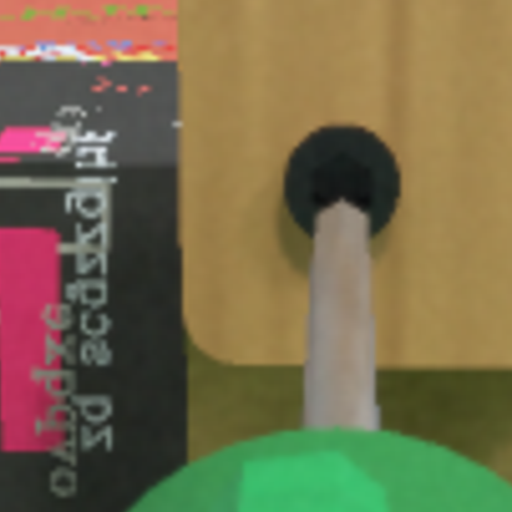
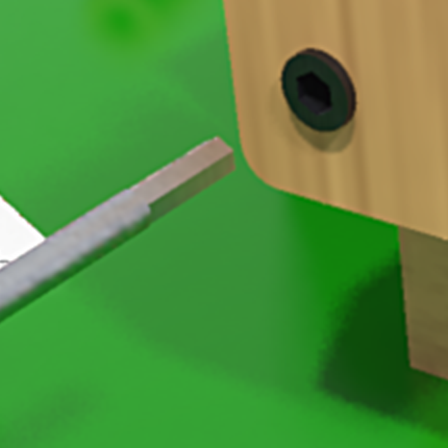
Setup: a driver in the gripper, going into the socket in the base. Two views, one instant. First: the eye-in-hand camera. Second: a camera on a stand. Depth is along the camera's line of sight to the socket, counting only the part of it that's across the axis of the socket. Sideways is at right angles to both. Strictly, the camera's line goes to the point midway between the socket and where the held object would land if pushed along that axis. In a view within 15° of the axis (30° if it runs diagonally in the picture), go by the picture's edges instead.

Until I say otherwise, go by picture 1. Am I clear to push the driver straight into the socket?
Yes. It's lined up and straight, so guide it straight in.
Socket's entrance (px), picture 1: [342, 187]
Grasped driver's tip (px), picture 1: [342, 229]
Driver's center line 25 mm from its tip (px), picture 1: [340, 331]
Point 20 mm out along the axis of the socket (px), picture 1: [340, 257]
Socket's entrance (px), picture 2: [314, 93]
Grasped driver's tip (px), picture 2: [221, 154]
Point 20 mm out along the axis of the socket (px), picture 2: [147, 198]
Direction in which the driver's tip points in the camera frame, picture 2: [0.57, -0.43, 0.71]
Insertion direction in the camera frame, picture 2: [0.57, -0.43, 0.70]
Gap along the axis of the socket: 11.5 mm
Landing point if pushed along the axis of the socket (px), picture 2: [314, 95]
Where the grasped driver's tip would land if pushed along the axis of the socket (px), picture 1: [342, 190]
